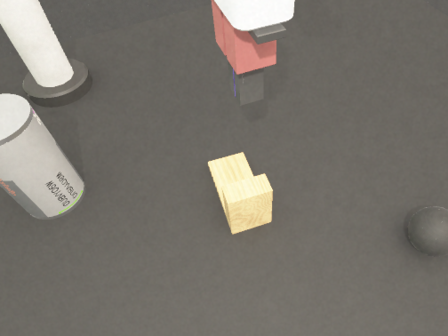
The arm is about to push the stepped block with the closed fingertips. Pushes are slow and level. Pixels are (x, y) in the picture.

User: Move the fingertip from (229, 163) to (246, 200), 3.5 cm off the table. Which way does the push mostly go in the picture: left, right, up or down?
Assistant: down

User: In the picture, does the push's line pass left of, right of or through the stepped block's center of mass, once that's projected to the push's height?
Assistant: Through it

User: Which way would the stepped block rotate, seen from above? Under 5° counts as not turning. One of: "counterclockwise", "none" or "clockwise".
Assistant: none
